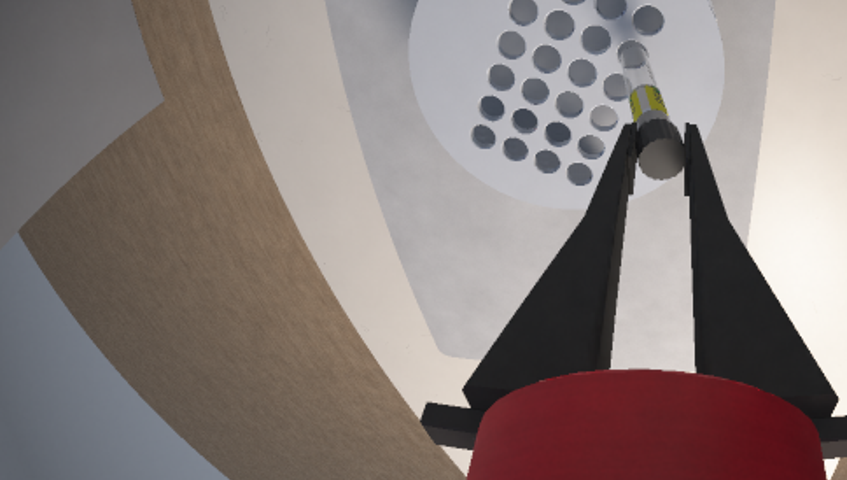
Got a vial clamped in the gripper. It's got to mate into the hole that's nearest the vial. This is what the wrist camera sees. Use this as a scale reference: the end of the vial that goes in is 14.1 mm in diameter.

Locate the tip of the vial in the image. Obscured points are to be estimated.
(633, 58)
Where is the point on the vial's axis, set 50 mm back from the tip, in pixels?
(645, 100)
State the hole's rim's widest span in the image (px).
30 px
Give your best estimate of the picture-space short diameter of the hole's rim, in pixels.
28 px
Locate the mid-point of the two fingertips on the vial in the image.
(660, 140)
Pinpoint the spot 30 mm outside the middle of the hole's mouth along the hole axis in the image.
(627, 76)
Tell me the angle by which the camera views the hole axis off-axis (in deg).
21°
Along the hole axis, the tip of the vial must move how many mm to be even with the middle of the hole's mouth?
Unclear from this far: probably 0 to 20 mm. A closer look would help.
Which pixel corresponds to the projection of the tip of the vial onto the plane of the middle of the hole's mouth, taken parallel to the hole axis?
(634, 52)
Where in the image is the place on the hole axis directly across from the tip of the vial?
(630, 61)
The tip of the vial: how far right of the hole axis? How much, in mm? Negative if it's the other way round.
1.1
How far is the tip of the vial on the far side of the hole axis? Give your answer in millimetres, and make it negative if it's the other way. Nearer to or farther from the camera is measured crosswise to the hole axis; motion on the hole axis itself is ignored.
-1.8
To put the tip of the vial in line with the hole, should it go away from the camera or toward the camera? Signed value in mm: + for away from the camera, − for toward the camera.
1.8
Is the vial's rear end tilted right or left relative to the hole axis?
Right
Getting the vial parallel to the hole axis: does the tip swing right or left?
Right
